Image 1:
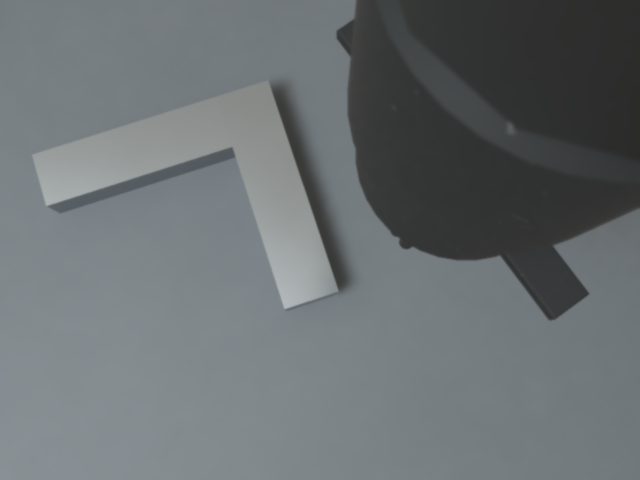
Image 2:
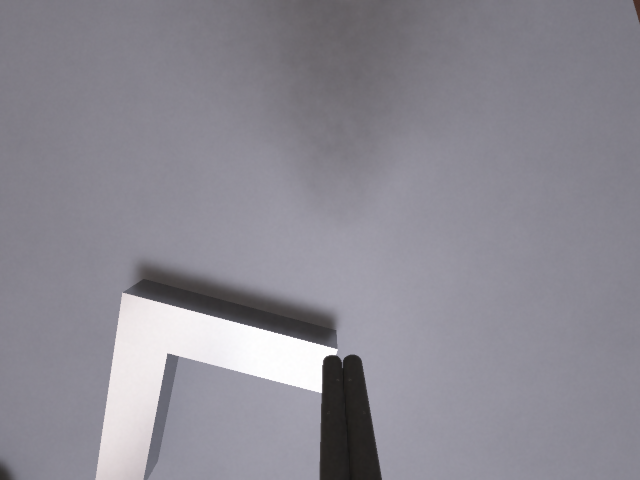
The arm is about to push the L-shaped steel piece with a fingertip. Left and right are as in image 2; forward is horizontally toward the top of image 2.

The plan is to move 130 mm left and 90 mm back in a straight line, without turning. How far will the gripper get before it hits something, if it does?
All the way
